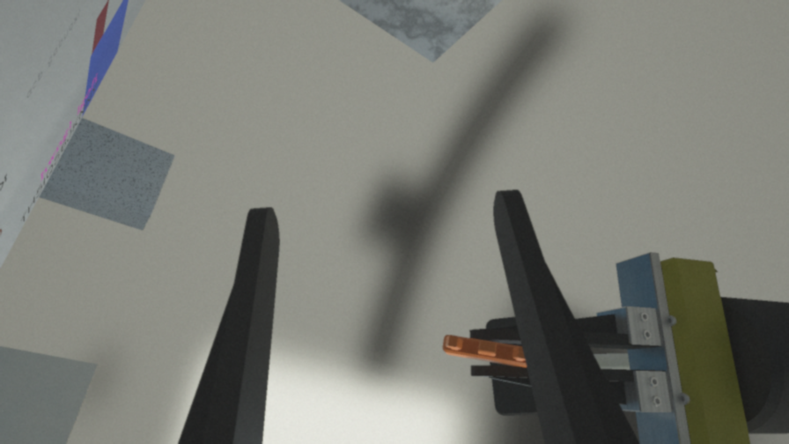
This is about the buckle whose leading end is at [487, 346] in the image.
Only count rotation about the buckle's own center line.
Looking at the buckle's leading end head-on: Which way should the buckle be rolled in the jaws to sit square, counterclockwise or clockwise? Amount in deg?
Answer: counterclockwise, 9°

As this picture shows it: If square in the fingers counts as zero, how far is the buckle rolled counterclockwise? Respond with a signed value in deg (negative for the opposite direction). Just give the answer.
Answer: -9

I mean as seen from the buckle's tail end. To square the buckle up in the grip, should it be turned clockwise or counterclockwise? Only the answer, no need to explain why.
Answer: clockwise

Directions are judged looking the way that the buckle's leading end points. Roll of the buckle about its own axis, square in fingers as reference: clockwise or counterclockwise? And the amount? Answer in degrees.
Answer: counterclockwise, 9°
